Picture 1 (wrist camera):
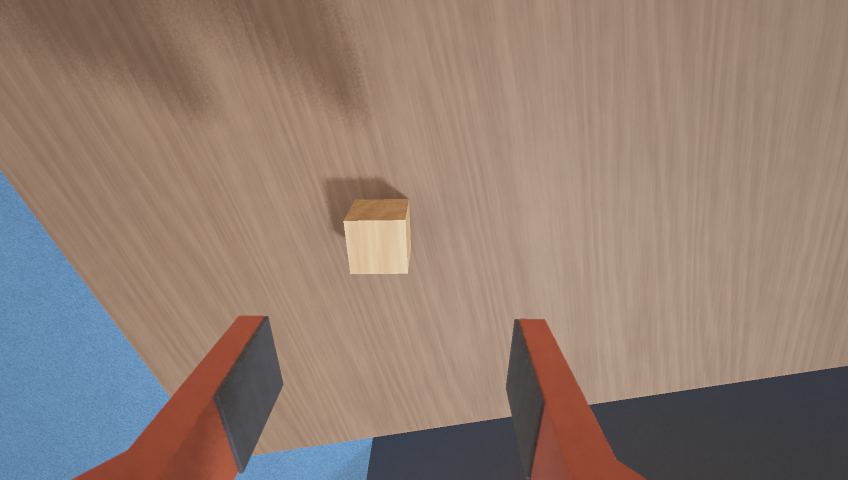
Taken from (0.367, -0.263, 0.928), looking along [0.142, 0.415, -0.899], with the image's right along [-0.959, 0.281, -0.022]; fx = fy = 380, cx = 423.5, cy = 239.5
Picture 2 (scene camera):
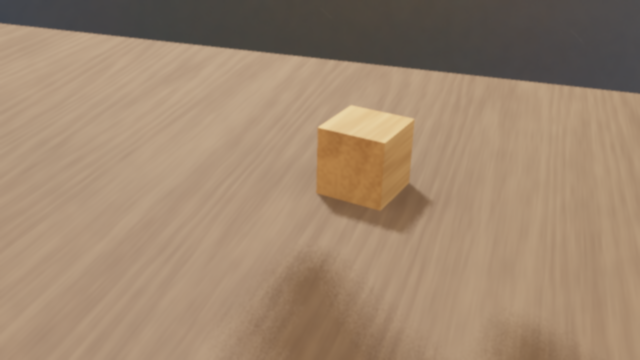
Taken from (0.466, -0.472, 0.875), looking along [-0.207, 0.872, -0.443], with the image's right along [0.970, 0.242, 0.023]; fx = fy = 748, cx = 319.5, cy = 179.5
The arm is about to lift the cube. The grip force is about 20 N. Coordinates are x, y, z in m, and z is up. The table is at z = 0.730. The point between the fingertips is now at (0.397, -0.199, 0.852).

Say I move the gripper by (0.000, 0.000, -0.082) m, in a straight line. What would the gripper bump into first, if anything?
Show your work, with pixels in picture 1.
Path of the gripper's tip: (392, 353) to (409, 225)
Height above the table: 0.122 m to 0.039 m
Nothing is in the way.
Answer: Nothing

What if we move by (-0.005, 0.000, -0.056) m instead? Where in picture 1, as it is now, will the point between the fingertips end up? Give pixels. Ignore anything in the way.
(418, 249)

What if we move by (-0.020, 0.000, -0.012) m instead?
(462, 309)
